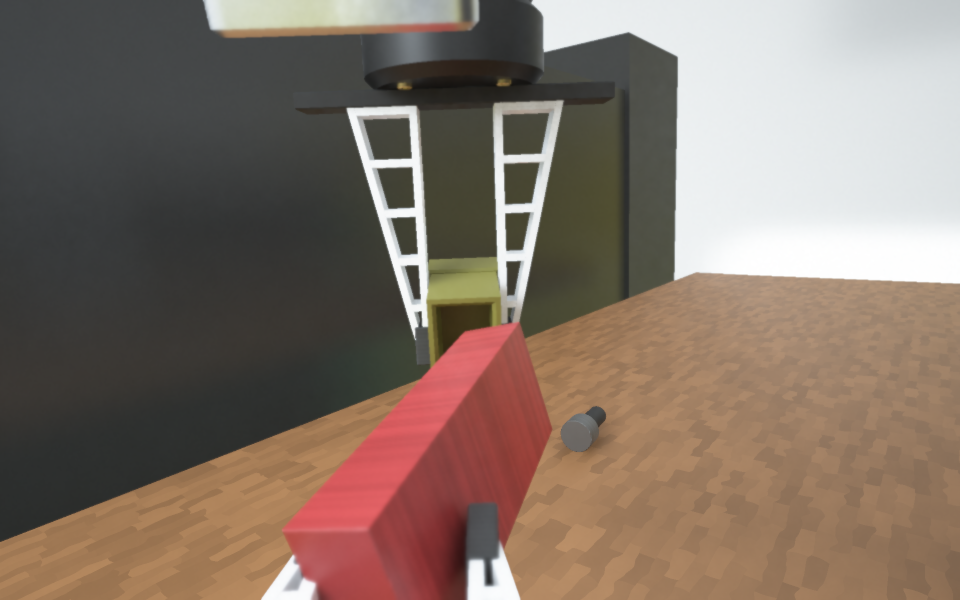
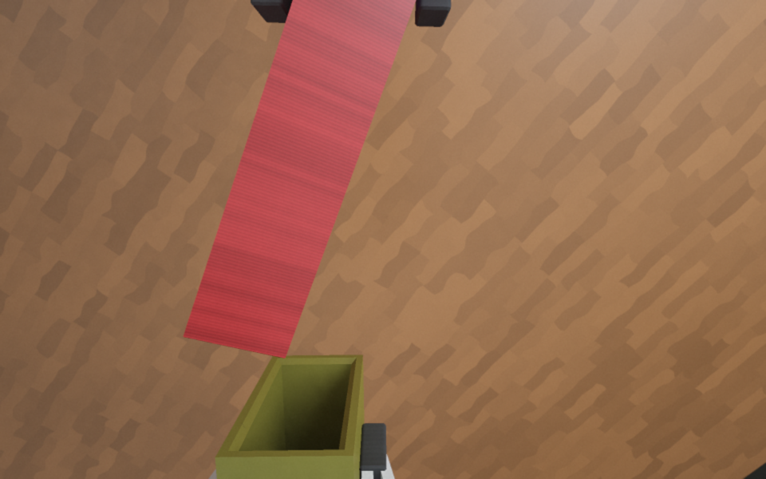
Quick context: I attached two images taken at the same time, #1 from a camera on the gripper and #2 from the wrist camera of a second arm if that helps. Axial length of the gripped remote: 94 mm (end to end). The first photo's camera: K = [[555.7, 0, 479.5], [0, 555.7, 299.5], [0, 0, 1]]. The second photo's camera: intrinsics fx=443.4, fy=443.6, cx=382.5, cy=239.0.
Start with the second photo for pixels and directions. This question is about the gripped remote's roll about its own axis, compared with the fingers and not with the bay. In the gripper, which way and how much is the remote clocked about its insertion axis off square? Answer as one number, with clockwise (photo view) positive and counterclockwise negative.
-16°
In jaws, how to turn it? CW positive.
+16°
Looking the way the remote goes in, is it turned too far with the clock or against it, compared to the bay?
Against it
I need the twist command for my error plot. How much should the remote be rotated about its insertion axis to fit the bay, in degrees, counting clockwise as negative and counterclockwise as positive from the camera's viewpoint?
-16°
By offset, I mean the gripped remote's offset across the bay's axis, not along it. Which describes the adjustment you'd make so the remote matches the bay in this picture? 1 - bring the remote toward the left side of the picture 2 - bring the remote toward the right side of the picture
2
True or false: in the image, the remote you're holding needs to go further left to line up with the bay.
False
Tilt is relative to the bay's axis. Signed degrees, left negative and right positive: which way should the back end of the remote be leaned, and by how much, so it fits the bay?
-21°
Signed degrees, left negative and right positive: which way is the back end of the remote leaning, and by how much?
+21°
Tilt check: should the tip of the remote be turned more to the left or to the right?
right
